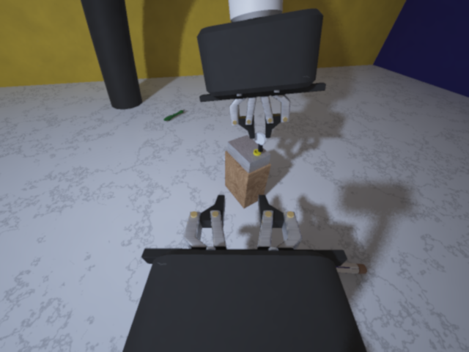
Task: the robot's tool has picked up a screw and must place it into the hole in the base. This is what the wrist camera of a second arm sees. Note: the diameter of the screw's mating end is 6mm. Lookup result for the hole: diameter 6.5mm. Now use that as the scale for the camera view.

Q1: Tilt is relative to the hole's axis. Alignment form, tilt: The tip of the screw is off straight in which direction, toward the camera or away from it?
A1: The tip is off straight by 11.1° toward the camera.

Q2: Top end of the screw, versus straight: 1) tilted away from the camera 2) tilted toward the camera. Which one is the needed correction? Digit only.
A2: 2

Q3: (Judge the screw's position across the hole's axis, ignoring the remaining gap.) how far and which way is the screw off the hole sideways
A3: 3 mm right

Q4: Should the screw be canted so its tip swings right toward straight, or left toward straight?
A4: Left

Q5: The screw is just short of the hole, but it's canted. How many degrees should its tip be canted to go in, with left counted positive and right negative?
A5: +10.8°
